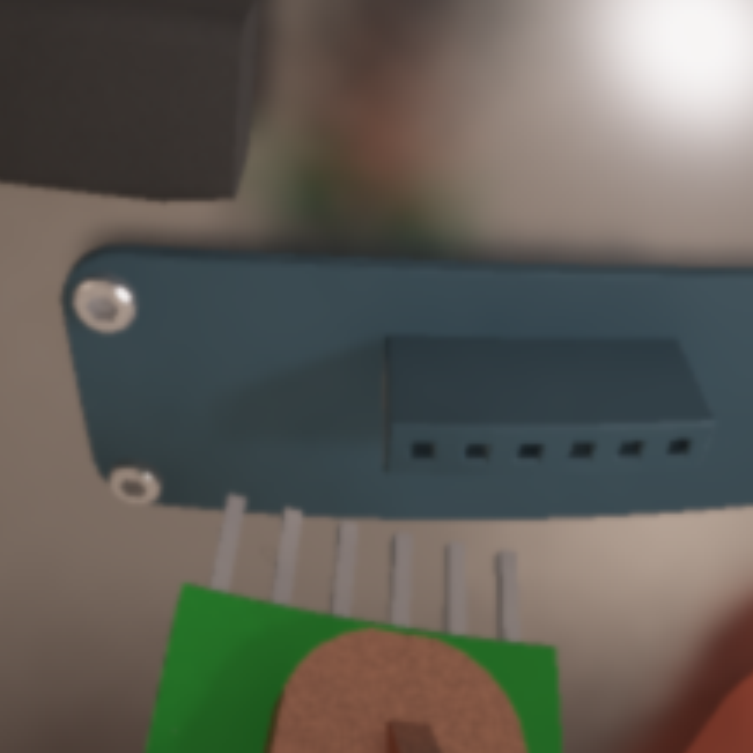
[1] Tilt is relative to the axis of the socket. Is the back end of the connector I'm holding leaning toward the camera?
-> No.
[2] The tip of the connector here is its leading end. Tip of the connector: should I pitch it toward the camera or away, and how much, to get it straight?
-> Away, 8°
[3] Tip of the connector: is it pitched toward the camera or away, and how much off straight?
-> Toward, 8°
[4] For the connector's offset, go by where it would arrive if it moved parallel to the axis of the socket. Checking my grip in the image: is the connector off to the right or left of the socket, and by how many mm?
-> Left, 17.3 mm
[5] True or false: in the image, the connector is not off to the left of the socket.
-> False
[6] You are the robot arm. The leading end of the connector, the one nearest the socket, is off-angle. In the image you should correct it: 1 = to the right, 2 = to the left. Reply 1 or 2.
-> 2
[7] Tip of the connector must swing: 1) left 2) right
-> 1
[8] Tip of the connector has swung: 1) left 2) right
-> 2
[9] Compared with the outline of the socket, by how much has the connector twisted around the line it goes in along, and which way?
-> Clockwise, 14°.
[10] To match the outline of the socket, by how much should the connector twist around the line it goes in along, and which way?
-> Anticlockwise, 14°.
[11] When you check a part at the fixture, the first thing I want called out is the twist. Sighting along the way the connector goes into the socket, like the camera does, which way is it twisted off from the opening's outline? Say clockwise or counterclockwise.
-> clockwise
